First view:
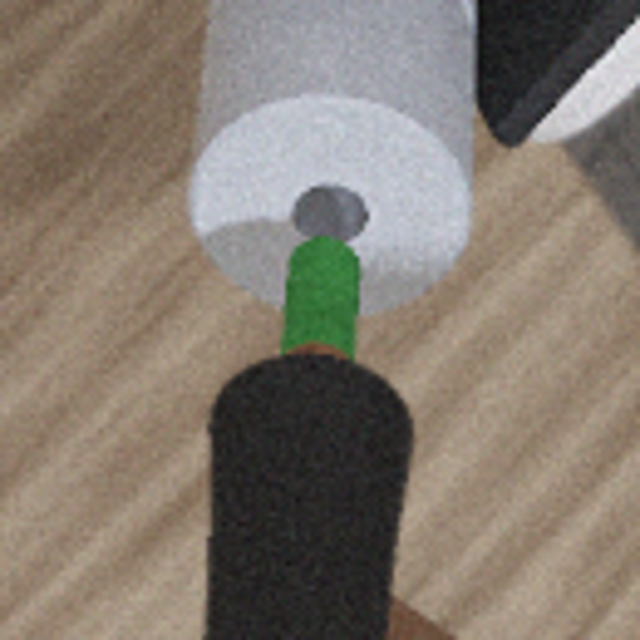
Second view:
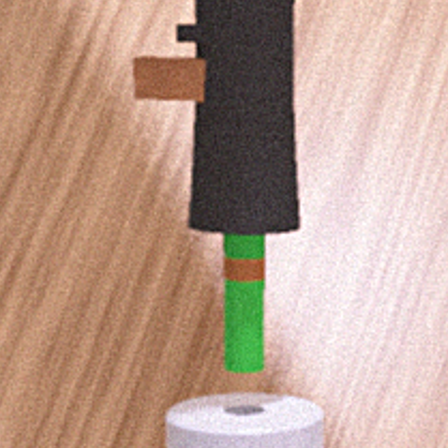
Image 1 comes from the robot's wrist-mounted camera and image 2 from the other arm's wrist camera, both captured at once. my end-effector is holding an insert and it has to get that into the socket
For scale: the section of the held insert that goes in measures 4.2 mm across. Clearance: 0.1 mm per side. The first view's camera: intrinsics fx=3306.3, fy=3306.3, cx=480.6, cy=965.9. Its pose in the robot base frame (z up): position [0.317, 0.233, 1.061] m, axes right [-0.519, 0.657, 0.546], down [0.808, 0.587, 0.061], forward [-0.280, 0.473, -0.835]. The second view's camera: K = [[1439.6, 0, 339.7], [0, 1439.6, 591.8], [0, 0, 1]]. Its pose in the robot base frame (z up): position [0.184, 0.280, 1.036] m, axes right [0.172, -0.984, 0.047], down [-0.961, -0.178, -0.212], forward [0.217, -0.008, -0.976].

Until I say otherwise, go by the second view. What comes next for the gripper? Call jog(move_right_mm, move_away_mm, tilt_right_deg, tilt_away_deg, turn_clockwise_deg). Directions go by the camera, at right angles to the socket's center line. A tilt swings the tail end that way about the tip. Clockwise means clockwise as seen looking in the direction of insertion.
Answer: jog(-0.1, -0.1, -1, 1, 0)
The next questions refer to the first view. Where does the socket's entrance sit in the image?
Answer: x=330, y=214
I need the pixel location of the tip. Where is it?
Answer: x=324, y=264
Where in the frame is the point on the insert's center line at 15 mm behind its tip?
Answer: x=310, y=442
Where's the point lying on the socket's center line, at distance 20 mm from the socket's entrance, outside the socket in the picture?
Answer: x=314, y=457
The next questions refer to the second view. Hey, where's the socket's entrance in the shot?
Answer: x=244, y=410
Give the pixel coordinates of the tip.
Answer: x=244, y=368
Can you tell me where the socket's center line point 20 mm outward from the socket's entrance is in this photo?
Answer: x=239, y=211
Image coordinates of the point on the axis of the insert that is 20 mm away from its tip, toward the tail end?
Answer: x=244, y=166
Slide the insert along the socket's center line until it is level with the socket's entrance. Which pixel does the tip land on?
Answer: x=245, y=410
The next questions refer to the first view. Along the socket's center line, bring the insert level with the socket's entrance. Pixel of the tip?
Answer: x=328, y=214
